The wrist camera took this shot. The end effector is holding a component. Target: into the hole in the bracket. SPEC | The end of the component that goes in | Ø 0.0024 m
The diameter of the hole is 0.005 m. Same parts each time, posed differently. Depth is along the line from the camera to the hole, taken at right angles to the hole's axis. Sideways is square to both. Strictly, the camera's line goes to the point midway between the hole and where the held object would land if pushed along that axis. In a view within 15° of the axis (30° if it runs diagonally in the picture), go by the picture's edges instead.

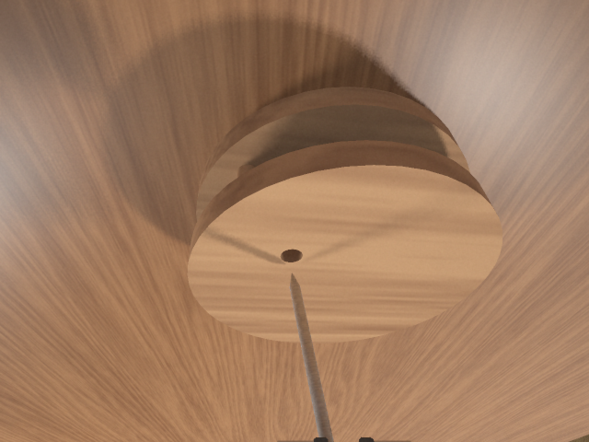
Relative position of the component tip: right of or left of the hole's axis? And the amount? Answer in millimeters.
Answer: left, 0.2 mm

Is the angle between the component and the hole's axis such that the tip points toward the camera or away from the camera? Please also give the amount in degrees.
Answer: toward, 1°

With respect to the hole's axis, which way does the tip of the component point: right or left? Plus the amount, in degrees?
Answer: left, 6°

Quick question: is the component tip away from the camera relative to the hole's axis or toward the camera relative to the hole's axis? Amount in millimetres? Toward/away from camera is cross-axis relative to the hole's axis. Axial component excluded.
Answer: away, 4.1 mm
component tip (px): [292, 273]
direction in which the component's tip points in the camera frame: [-0.18, -0.75, 0.64]
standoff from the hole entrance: 2.0 mm

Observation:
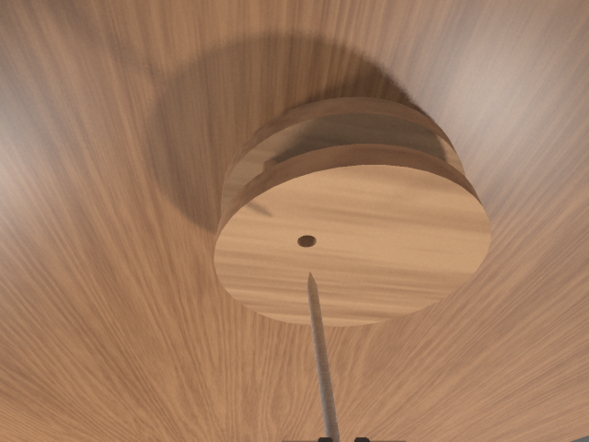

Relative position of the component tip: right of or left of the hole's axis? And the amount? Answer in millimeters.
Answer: right, 0.3 mm

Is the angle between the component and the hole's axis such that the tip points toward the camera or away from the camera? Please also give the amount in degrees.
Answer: 0°

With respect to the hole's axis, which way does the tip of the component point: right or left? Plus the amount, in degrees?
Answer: left, 3°

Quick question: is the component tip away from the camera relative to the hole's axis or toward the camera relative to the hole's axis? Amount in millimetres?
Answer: toward, 3.1 mm
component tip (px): [310, 272]
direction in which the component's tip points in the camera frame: [-0.09, -0.75, 0.65]
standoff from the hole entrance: 11.5 mm

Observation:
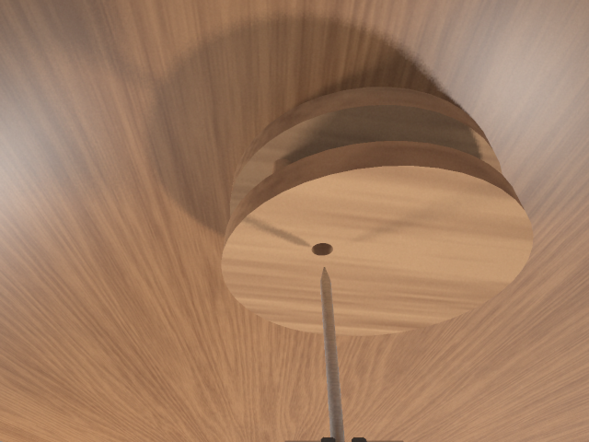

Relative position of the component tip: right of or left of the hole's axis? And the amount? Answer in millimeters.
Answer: right, 0.2 mm

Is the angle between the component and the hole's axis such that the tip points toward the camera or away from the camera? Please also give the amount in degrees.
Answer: toward, 2°

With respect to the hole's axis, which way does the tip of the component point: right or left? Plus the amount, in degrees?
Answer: left, 1°

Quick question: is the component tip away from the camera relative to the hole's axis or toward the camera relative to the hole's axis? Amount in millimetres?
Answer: away, 1.1 mm
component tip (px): [324, 267]
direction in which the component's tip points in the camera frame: [-0.02, -0.79, 0.61]
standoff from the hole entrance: 4.2 mm

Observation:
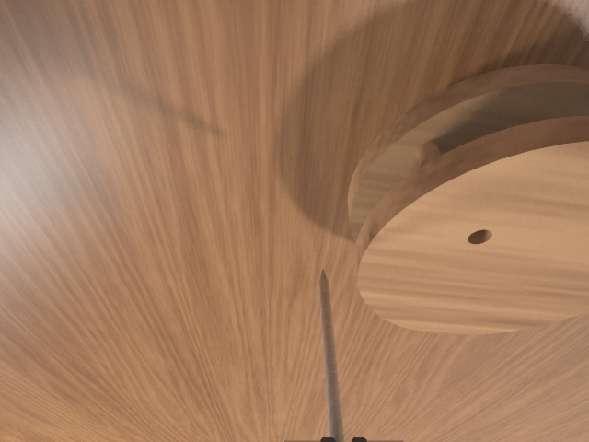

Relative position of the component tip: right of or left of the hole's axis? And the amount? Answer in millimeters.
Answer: left, 34.6 mm

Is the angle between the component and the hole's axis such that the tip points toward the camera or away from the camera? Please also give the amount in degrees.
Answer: toward, 2°

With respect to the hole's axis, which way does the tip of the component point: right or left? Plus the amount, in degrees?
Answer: left, 1°
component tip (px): [322, 269]
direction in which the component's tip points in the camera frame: [-0.02, -0.77, 0.63]
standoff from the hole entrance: 2.9 mm

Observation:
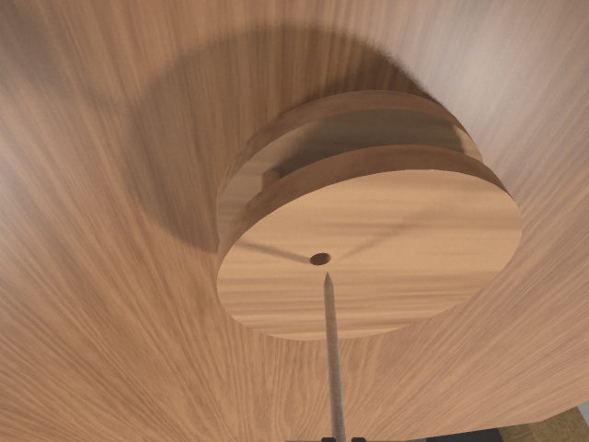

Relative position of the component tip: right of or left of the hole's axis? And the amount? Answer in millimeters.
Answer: right, 1.0 mm

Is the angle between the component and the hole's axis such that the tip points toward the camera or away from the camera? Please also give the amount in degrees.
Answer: away, 3°

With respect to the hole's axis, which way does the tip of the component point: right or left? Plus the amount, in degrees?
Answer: right, 7°

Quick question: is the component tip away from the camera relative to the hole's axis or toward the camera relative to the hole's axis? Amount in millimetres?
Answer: away, 3.2 mm
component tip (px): [327, 272]
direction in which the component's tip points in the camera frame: [0.00, -0.75, 0.66]
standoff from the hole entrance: 1.8 mm

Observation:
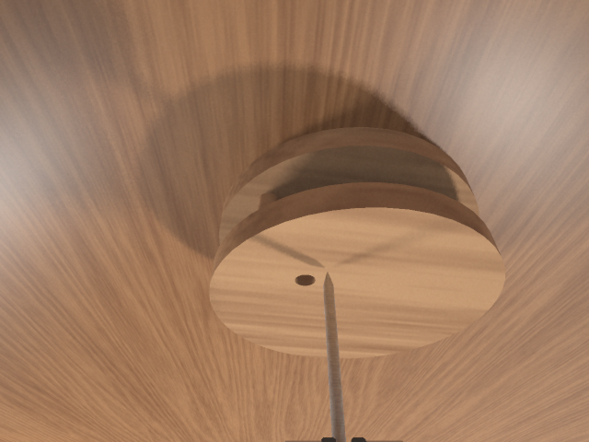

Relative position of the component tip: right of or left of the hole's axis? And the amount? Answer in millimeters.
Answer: right, 5.3 mm

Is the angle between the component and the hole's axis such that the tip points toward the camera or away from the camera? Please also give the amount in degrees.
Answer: 0°

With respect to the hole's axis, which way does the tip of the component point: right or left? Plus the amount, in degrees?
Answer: 0°

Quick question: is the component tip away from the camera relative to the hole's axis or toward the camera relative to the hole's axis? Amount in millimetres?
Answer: toward, 4.6 mm
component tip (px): [327, 272]
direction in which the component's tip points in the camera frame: [0.00, -0.75, 0.66]
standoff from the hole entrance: 1.0 mm

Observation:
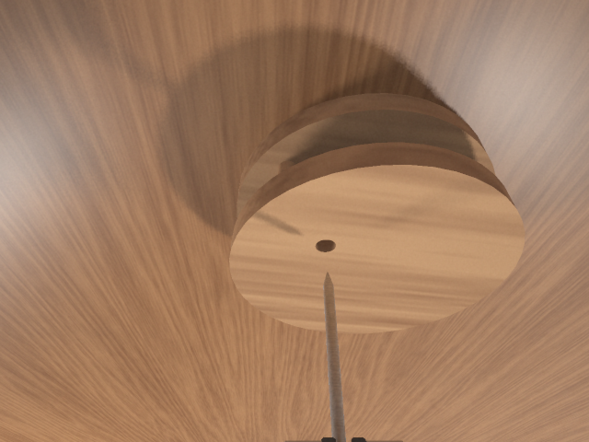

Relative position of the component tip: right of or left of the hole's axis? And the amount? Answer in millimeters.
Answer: 0.0 mm

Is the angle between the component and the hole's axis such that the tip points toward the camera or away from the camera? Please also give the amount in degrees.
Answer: 0°

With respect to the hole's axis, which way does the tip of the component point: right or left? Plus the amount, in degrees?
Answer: 0°

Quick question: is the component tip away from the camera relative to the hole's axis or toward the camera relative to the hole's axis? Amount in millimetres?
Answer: 0.0 mm
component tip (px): [327, 272]
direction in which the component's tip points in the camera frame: [0.00, -0.75, 0.66]
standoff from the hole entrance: 7.7 mm

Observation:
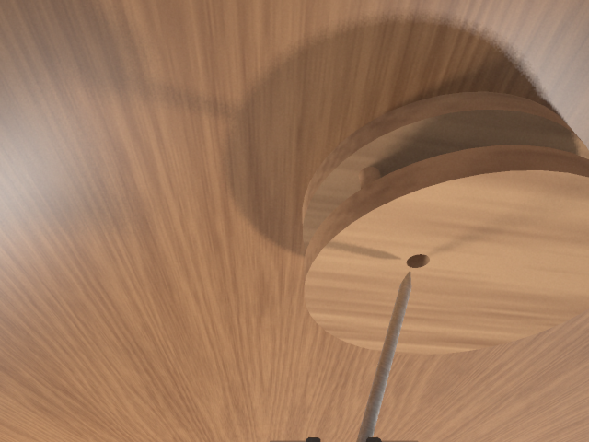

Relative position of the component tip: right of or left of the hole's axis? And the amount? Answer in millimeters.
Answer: left, 2.2 mm

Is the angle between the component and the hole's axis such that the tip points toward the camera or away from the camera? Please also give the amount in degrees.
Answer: 0°

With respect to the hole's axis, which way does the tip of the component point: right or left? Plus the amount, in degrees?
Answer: right, 24°
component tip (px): [409, 271]
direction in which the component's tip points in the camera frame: [0.38, -0.78, 0.50]
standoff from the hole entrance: 2.4 mm
